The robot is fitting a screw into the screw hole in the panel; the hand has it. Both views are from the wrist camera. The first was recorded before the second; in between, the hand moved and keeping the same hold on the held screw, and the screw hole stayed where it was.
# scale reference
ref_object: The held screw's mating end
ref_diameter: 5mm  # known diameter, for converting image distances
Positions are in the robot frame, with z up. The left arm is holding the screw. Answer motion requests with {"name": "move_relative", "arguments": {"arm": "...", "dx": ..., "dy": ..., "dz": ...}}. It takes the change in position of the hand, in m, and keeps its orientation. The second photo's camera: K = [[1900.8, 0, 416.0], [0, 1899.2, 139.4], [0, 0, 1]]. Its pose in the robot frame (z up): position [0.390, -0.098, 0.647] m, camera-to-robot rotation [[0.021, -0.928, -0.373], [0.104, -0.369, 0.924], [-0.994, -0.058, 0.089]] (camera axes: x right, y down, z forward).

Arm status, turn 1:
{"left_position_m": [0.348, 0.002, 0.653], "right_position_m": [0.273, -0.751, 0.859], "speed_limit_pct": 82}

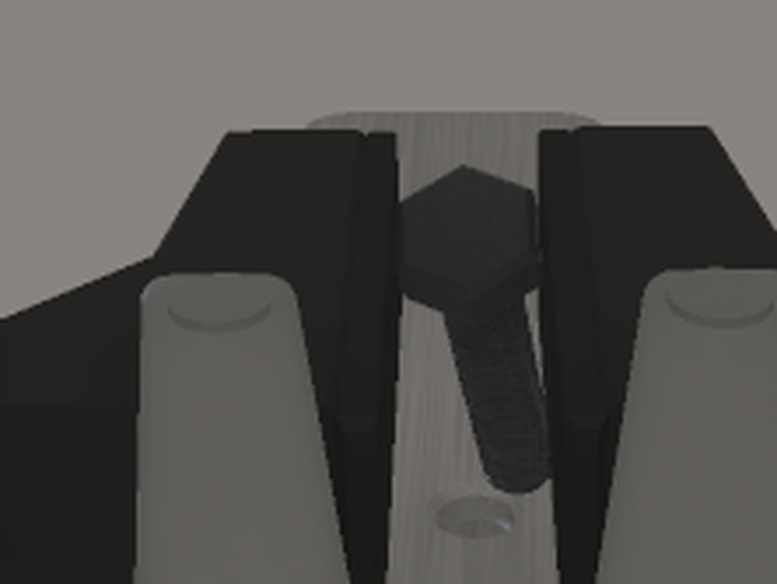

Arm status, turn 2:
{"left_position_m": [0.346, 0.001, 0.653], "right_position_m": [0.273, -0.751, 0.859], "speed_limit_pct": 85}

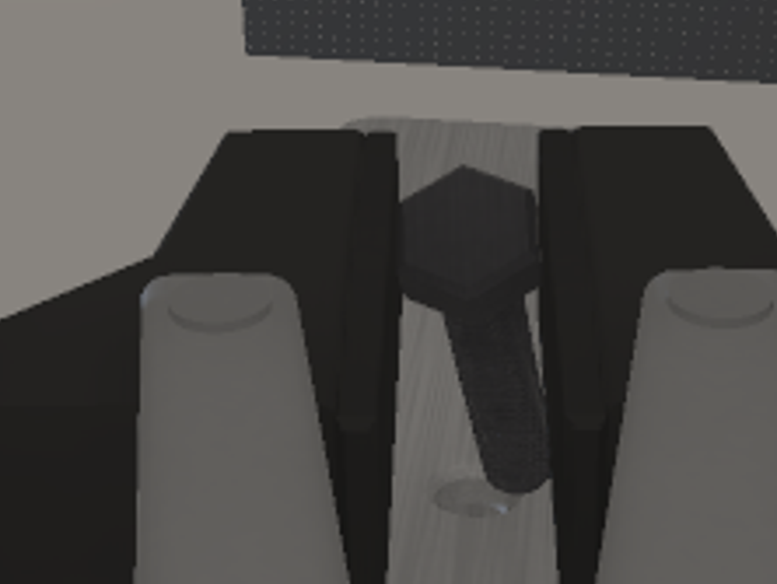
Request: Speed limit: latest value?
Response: 85%
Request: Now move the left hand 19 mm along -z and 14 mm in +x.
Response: {"name": "move_relative", "arguments": {"arm": "left", "dx": 0.014, "dy": 0.000, "dz": -0.019}}
